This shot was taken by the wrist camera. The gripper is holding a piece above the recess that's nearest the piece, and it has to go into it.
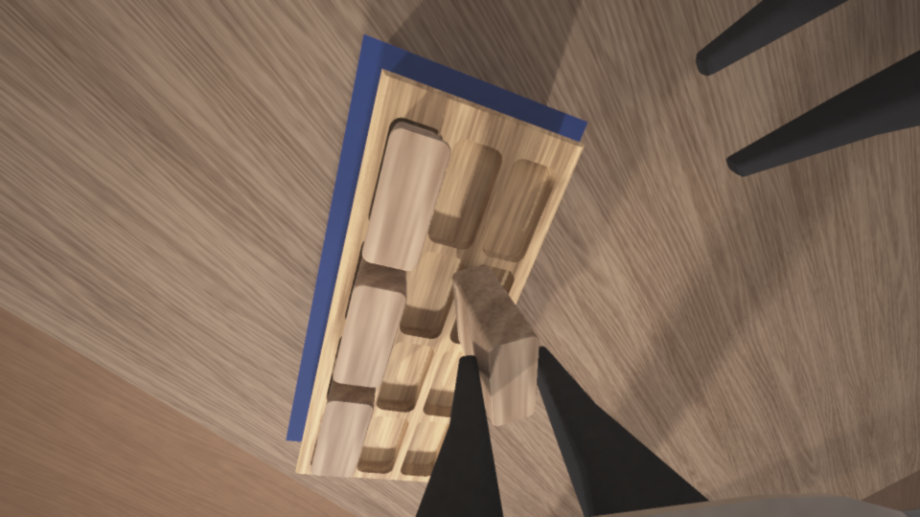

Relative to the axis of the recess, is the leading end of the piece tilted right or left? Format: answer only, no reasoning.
Left
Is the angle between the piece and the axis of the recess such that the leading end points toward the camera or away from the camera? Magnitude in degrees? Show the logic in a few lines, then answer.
Leading end at [473, 305]
30 mm back along its center line: [504, 365]
If it were straight, that would be at [492, 359]
The difference has a component of 10.0 px away from the camera
At about 2.64 px/mm, that's 10.0 / 2.64 = 3.8 mm
Its tail end leans asin(3.8 / 30) = 7° that way, so its leading end points toward the camera
So: Toward, 7°
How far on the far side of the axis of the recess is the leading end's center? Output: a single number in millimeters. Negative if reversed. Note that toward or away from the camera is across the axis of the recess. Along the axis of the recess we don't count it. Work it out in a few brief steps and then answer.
Leading end at [473, 305], recess at [481, 308]
Gap along the axis ≈ 4.3 mm
Pushed straight in, it lands at [471, 299]
Its miss has a component of 11.7 px toward the camera
Scale that way ≈ 2.21 px/mm
Offset = 11.7 / 2.21 = 5.3 mm
So: -5.3
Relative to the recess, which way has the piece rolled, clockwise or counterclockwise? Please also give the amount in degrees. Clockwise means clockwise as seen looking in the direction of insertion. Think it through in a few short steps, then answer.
Across its leading end, its midline runs from [455, 309] to [491, 301]
Matched to the recess, that would run from [456, 303] to [490, 307]
So it's rolled about 24° counterclockwise
So: Counterclockwise, 24°
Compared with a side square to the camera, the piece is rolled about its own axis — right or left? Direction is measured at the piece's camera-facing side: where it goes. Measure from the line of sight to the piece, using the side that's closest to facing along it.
Right
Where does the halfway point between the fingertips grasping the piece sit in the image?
[503, 359]
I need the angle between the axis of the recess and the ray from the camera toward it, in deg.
34°
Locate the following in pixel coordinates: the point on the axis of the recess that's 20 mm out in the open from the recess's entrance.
[493, 340]
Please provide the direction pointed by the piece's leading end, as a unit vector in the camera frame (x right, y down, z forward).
[-0.27, -0.47, 0.84]
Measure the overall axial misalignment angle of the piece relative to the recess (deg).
9°
